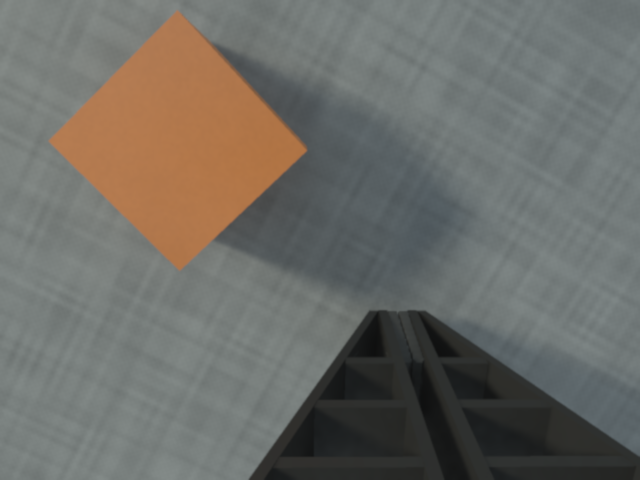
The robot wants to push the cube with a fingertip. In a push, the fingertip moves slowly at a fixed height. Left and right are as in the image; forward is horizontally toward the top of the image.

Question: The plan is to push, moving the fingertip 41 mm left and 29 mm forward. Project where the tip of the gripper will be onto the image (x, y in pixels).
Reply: (160, 190)

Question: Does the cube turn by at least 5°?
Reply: Yes
